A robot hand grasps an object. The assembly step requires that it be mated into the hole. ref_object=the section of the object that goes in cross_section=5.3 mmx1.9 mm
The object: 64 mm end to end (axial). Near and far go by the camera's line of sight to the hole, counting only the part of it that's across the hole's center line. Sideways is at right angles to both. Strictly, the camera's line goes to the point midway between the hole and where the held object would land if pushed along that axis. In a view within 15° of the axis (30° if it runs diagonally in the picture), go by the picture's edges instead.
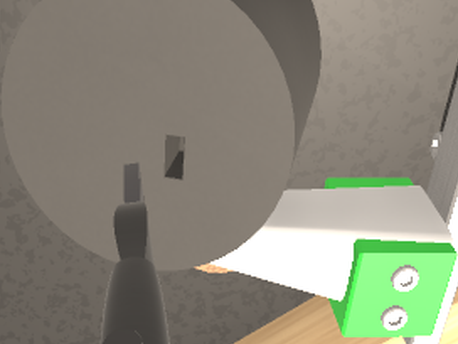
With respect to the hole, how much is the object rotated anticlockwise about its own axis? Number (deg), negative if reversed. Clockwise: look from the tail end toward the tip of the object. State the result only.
9
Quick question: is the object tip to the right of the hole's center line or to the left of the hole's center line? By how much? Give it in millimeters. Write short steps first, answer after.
Tip at (134, 181), hole at (173, 157)
Gap along the axis ≈ 9.2 mm
Pushed straight in, it lands at (151, 154)
Its miss has a component of 20.7 px to the left
Scale that way ≈ 7.29 px/mm
Offset = 20.7 / 7.29 = 2.8 mm
Final answer: Left, 2.8 mm
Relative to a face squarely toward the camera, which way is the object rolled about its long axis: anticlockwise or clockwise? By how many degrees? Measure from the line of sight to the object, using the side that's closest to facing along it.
Anticlockwise, 7°
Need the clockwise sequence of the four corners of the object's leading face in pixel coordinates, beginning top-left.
(124, 163), (138, 161), (144, 199), (129, 201)
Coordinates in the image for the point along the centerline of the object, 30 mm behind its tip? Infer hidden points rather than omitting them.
(137, 313)
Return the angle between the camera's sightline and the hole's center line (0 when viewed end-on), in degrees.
26°
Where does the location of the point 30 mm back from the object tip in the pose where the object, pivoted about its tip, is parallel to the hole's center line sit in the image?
(57, 301)
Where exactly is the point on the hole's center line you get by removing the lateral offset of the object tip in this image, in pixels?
(157, 185)
